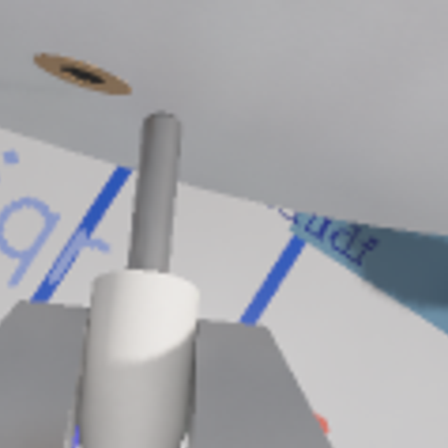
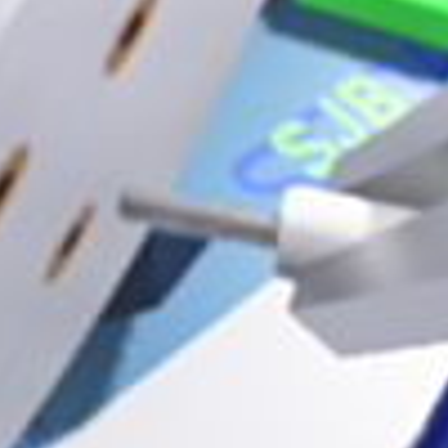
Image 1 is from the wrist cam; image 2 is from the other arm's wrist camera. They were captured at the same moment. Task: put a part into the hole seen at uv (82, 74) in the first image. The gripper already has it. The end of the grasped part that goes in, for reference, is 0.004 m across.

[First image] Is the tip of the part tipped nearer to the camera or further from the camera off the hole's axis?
Further
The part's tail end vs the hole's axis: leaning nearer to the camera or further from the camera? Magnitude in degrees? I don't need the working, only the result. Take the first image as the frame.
15.8° nearer
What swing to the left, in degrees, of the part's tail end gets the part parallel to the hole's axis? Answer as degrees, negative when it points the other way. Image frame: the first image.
10.8
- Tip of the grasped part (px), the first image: (163, 119)
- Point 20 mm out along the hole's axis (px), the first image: (17, 265)
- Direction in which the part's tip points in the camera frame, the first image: [0.11, -0.95, 0.29]
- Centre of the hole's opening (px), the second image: (69, 242)
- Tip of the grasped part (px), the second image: (121, 202)
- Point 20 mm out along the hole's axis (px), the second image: (235, 337)
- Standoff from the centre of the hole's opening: 1.7 mm
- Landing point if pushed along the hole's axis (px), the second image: (108, 195)
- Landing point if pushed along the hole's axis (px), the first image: (168, 103)
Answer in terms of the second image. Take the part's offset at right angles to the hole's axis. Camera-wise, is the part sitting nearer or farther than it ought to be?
farther
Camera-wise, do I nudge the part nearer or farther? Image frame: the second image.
nearer
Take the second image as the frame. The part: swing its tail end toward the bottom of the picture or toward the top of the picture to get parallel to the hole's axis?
Down
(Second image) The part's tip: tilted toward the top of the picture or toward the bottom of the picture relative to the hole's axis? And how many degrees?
18.7° down
